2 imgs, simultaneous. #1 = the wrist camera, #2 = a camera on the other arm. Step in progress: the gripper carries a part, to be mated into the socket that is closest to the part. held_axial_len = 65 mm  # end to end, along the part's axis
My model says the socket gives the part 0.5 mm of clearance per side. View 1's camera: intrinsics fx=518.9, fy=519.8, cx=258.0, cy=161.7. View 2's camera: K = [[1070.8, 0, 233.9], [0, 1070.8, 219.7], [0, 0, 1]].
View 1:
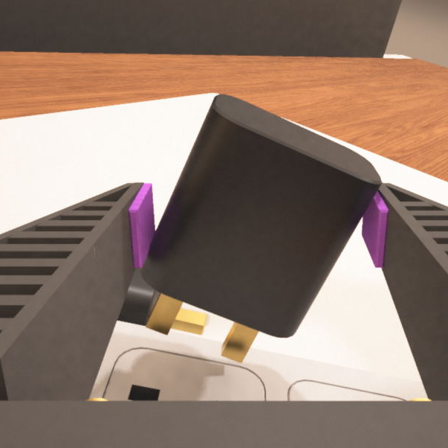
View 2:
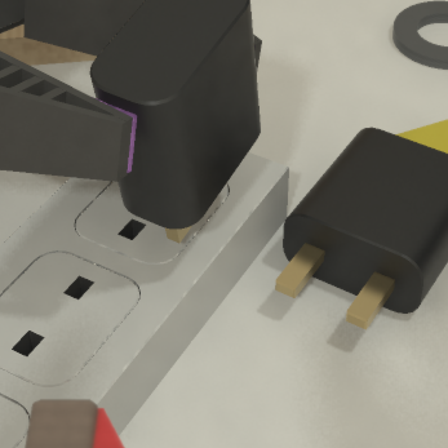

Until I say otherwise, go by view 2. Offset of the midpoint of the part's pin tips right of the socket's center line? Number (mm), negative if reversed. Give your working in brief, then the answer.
Bottom at (199, 204), socket at (153, 206)
Gap along the axis ≈ 6.4 mm
Pushed straight in, it lands at (200, 221)
Its miss has a component of 46.2 px right
Scale that way ≈ 3.52 px/mm
Offset = 46.2 / 3.52 = 13.1 mm
Answer: 13.1
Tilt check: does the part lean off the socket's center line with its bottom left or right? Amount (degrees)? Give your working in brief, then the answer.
Bottom at (199, 204)
50 mm back along its center line: (179, 78)
If it were straight, that would be at (195, 54)
The difference has a component of 18.2 px left
At about 4.11 px/mm, that's 18.2 / 4.11 = 4.4 mm
Its rear end leans asin(4.4 / 50) = 5° that way, so its bottom points right
Answer: 5° right
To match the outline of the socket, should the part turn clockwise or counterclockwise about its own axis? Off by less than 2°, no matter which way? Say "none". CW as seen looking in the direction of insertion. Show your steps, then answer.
Across its bottom, its midline runs from (193, 202) to (206, 207)
Matched to the socket, that would run from (193, 202) to (206, 207)
So it's rolled about 0°
Answer: none
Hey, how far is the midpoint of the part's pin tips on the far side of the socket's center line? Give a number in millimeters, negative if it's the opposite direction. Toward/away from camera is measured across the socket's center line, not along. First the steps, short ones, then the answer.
View 2: bottom at (199, 204), socket at (153, 206)
View 1: bottom at (194, 342), socket at (187, 402)
Let g be the gap along the axis, d the offset away from view 2's camera, and s the offset to the right in view 2
s ≈ 13.1 mm
In view 2 it looks -0.4 mm out along the axis: 0.74 g + 0.67 d - 0.02 s = -0.4
In view 1 it looks 15.1 mm out along the axis: 0.7 g - 0.43 d + 0.56 s = 15.1
Solving: g = 6.5 mm, d = -7.4 mm
Answer: -7.4
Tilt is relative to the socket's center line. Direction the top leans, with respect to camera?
Toward the camera.
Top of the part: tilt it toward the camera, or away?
Away
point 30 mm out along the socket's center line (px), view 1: (212, 305)
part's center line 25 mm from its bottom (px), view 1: (230, 269)
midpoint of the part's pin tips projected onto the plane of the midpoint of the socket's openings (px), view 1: (189, 360)
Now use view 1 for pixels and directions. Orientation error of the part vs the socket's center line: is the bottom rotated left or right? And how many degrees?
11° left
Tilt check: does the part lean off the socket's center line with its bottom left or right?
left
